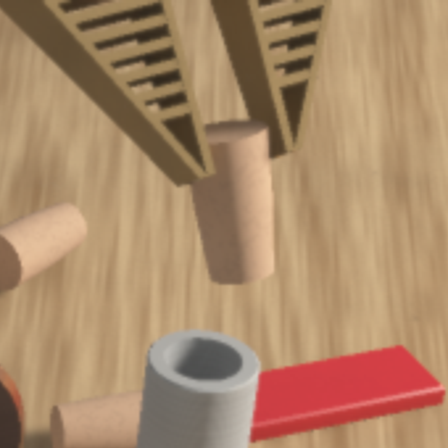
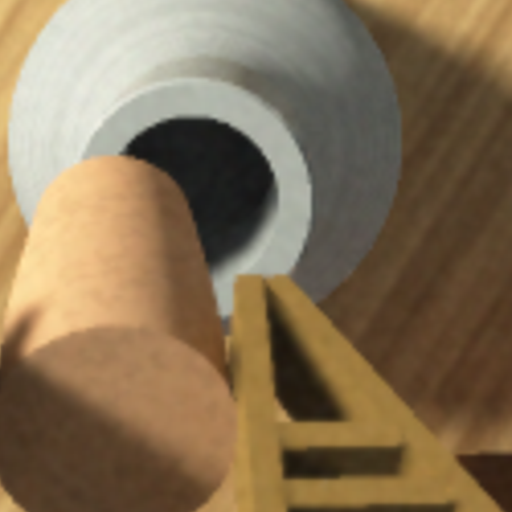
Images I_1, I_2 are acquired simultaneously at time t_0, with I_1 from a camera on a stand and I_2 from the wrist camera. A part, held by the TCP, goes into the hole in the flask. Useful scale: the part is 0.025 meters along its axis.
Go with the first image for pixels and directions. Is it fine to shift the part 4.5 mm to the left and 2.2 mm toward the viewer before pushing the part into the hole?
Not yet. Swing the part's back end 14 degrees to the right and 12 degrees toward the viewer, pivoting on its leading end. Then make that move, and push it straight in.

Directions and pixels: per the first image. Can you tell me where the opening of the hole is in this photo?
(203, 359)

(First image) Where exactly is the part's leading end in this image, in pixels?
(241, 274)

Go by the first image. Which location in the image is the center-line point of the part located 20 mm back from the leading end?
(227, 159)

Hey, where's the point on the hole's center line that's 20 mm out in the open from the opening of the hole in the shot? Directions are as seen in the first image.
(216, 259)

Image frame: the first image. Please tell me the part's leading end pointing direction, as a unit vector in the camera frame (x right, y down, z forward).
[0.15, 0.89, 0.42]

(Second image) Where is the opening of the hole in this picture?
(191, 202)

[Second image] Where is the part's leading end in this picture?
(113, 227)

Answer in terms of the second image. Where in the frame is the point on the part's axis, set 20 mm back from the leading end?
(113, 388)

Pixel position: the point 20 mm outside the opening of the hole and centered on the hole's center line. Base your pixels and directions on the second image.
(181, 248)

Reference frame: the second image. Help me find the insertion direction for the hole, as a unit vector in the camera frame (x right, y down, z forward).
[0.00, -0.03, 1.00]

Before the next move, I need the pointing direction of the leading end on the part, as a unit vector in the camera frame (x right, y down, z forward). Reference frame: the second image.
[-0.08, -0.34, 0.94]

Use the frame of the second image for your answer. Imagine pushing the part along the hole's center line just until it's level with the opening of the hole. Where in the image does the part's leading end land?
(129, 192)

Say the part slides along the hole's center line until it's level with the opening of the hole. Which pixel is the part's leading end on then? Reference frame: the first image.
(230, 355)

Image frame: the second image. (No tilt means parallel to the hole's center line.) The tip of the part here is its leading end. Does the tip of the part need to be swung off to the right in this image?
Yes.
